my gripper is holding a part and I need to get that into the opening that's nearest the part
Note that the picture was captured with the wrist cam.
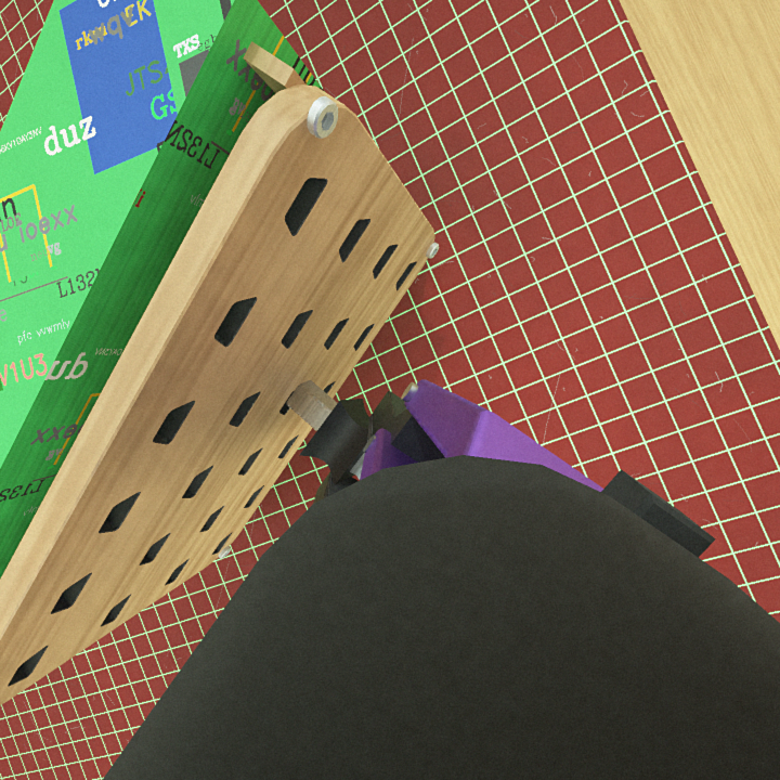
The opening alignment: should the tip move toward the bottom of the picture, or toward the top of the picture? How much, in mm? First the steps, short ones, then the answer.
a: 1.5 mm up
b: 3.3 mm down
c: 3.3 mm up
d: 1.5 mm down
Tip at (296, 393), opening at (290, 401)
Gap along the axis ≈ 0.3 mm
Pushed straight in, it lands at (295, 393)
Its miss has a component of 9.7 px toward the top of the picture
Scale that way ≈ 2.96 px/mm
Offset = 9.7 / 2.96 = 3.3 mm
Answer: b
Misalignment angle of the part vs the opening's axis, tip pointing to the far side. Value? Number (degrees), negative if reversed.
2
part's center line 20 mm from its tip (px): (339, 431)
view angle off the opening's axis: 71°
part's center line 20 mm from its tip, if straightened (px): (340, 430)
